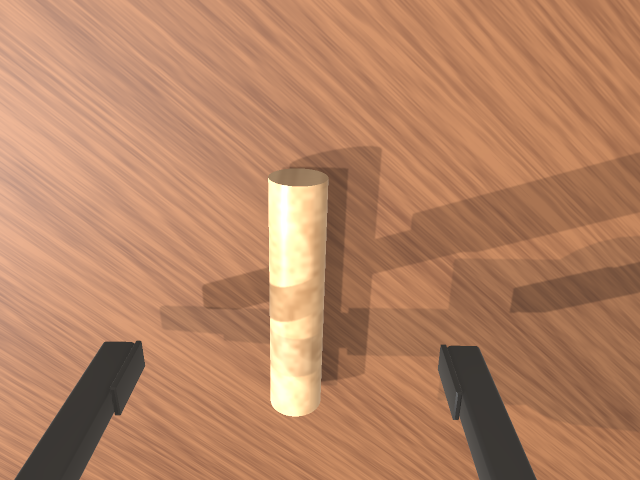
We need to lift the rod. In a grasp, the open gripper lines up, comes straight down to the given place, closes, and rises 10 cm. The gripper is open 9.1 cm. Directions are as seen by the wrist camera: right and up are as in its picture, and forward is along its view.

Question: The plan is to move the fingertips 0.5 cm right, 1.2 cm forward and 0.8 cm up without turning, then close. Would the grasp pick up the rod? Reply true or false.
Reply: true

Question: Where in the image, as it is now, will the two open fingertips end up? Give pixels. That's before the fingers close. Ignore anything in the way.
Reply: (169, 319) and (445, 323)

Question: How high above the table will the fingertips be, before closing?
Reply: 0.7 cm
